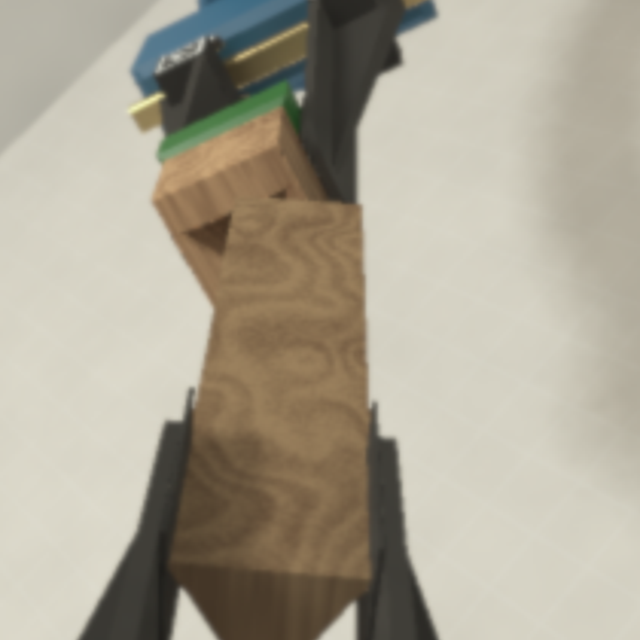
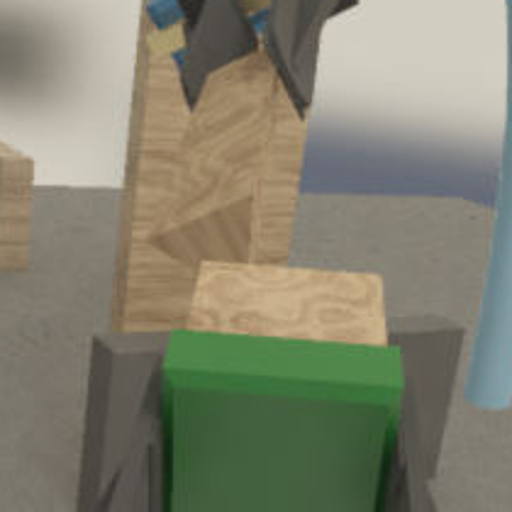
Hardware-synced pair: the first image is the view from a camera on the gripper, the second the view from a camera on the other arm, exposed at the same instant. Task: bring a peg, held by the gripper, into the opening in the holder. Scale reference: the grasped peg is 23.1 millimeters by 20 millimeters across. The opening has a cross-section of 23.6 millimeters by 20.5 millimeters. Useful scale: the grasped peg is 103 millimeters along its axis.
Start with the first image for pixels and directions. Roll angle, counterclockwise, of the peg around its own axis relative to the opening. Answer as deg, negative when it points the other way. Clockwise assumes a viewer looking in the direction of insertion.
-30

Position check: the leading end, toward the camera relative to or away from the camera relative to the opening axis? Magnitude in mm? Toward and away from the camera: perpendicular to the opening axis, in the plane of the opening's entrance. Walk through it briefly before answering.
The first image: leading end at (296, 233), opening at (250, 240)
The second image: leading end at (215, 246), opening at (285, 352)
Let g be the gap along the axis, d the offset away from the first image's camera, and s the offset to the right in the first image
s ≈ 8.8 mm
In the first image it looks -2.5 mm out along the axis: 0.43 g + 0.9 d - 0.04 s = -2.5
In the second image it looks 18.7 mm out along the axis: 0.54 g - 0.71 d - 0.45 s = 18.7
Solving: g = 23.8 mm, d = -13.8 mm
Answer: 13.8 mm toward
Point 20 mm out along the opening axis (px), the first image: (243, 284)
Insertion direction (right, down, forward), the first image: [0.07, -0.49, 0.87]
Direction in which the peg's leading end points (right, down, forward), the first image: [0.07, -0.49, 0.87]
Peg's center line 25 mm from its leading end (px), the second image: (227, 192)
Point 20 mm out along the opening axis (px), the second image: (289, 294)
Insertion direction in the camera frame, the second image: [-0.06, 0.51, -0.86]
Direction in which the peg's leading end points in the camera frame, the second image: [-0.06, 0.51, -0.86]
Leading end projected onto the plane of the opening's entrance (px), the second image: (200, 310)
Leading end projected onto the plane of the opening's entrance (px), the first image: (300, 183)

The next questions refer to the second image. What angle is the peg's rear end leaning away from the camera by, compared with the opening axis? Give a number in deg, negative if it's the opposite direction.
0

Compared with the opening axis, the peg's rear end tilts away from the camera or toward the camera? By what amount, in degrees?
0°
